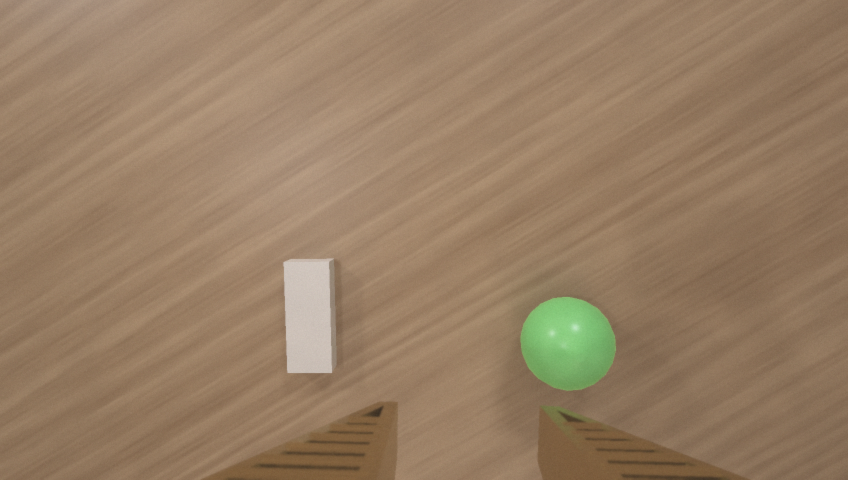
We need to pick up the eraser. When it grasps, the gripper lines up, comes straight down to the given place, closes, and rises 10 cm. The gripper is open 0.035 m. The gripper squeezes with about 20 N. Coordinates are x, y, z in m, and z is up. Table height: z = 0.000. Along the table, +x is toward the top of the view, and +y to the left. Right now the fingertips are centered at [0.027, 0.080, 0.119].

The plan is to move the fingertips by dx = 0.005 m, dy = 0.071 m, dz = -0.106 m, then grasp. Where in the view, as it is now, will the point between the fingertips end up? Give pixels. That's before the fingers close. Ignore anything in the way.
[299, 311]

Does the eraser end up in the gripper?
No.

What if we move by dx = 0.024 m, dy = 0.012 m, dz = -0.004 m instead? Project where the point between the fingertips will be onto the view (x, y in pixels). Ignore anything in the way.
[420, 332]

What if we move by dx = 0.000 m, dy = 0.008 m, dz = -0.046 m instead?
[435, 367]

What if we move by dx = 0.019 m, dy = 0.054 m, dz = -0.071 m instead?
[316, 298]

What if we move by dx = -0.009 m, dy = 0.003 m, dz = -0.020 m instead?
[453, 429]

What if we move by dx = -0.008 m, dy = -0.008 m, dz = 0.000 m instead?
[497, 462]

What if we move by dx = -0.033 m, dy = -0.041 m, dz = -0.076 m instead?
[553, 421]
